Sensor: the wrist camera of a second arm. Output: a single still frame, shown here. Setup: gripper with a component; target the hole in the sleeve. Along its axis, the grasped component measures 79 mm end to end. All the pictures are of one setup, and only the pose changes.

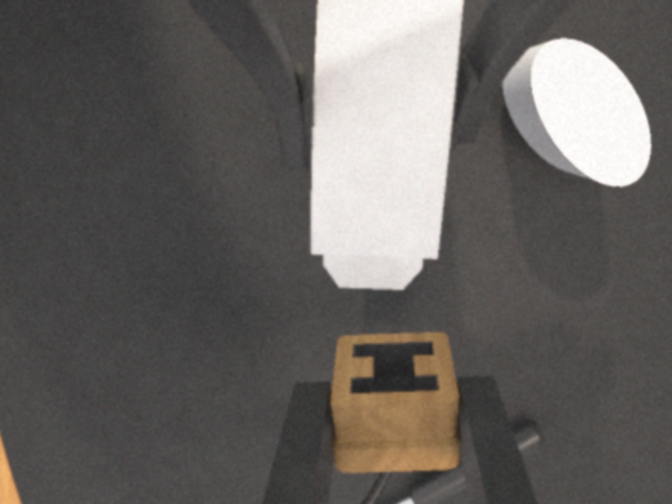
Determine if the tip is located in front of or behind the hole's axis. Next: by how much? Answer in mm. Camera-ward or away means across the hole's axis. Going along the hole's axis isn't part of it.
0 mm

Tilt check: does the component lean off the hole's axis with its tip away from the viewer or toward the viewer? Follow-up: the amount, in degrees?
2.9° toward

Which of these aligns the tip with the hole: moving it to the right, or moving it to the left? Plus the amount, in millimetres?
5 mm right

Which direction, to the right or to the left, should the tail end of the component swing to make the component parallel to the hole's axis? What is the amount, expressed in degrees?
5.6° left
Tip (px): x=370, y=275
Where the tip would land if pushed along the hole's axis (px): x=375, y=366

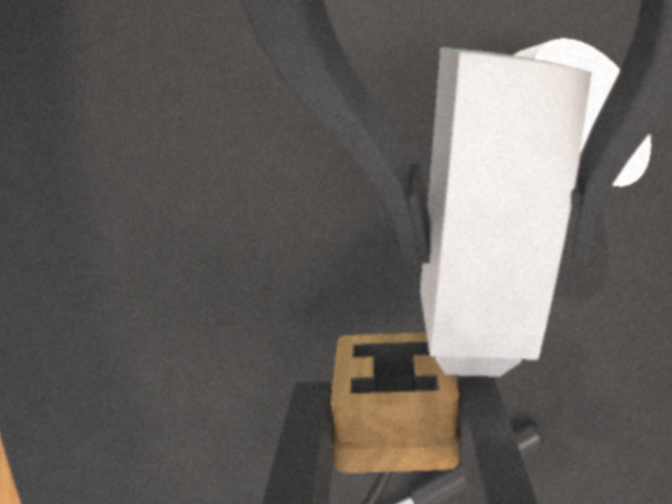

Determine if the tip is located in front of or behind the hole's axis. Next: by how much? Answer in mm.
2 mm behind

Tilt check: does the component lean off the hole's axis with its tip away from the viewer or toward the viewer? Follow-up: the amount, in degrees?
1.7° toward

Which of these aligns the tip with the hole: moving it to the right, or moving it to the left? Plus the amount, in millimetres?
20 mm left

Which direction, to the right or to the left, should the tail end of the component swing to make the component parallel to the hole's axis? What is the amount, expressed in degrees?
4.7° left
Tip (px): x=469, y=359
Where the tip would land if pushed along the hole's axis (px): x=468, y=362

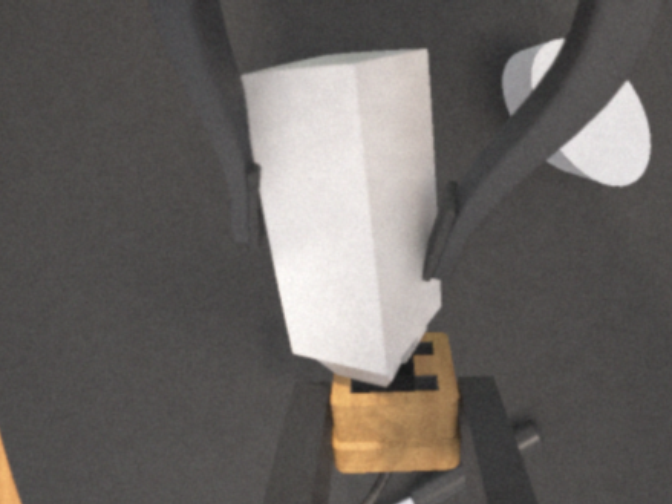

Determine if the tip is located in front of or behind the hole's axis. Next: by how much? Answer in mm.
0 mm

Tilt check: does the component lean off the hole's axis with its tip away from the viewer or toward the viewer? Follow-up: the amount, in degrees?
0.1° toward

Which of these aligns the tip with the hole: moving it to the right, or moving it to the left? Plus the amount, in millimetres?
5 mm right

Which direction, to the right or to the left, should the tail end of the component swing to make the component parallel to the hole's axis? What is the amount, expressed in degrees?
2.9° right
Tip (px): x=374, y=364
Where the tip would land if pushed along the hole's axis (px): x=374, y=366

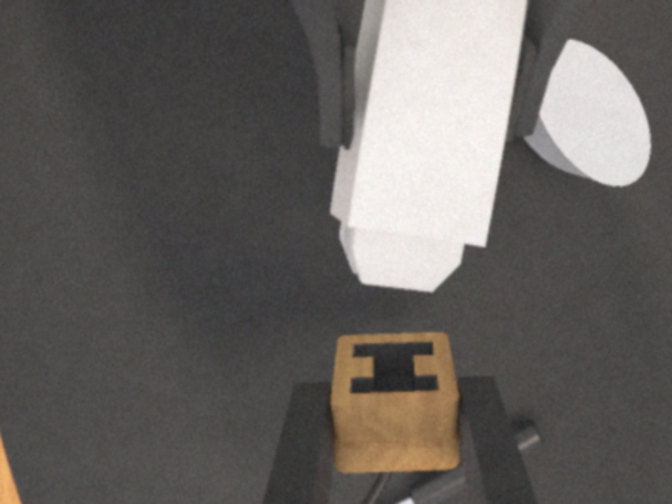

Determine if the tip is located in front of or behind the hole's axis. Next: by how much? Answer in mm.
15 mm in front

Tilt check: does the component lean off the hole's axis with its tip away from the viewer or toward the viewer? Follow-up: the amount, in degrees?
17.5° toward

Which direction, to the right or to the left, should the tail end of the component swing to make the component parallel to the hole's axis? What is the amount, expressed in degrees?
11.1° left
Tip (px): x=390, y=280
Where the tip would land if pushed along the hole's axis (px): x=394, y=400

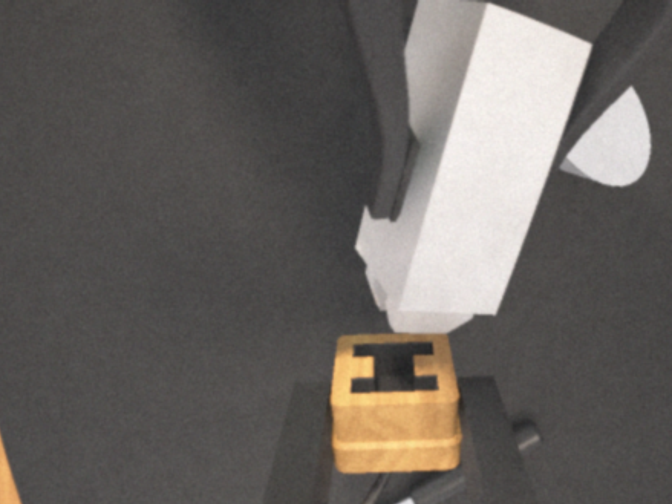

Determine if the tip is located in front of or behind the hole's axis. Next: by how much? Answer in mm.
4 mm behind

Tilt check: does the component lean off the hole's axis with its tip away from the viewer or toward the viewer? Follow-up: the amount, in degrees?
1.9° toward

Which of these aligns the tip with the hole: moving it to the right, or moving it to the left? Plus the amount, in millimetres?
5 mm left

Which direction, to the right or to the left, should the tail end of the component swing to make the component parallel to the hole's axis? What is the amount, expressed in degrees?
15.6° left
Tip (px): x=410, y=317
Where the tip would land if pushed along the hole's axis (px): x=411, y=356

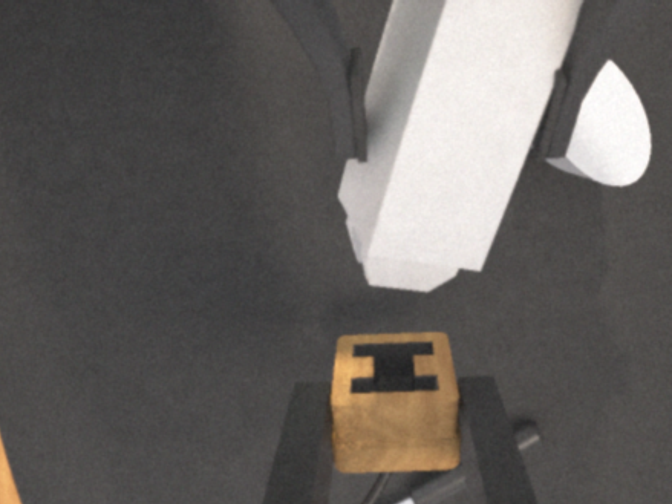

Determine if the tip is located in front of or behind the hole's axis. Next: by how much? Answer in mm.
0 mm

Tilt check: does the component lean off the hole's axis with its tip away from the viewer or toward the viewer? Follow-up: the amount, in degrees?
0.2° toward

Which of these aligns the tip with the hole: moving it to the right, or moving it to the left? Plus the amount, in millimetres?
0 mm

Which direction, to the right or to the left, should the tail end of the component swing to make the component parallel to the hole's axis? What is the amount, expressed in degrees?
17.7° left
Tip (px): x=390, y=272
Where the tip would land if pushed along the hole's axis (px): x=394, y=365

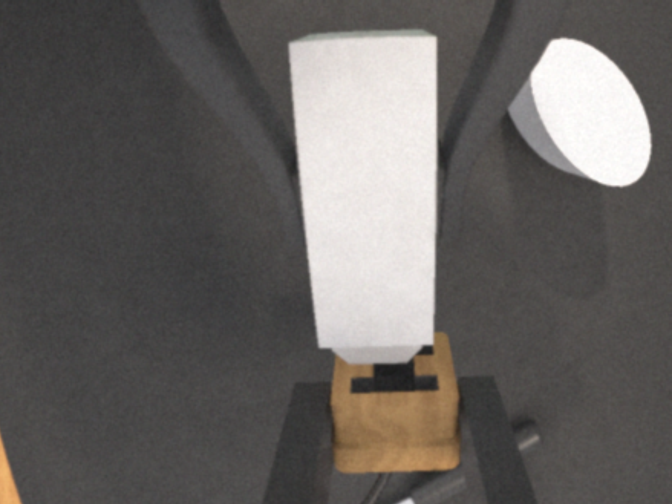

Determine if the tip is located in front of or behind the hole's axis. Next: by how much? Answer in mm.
1 mm behind

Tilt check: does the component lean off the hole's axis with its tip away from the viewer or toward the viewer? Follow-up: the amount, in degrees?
1.2° away

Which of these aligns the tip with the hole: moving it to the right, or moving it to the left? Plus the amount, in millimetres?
4 mm right

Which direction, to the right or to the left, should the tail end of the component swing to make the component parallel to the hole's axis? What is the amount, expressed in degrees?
0.4° left
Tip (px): x=377, y=346
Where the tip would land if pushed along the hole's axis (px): x=378, y=363
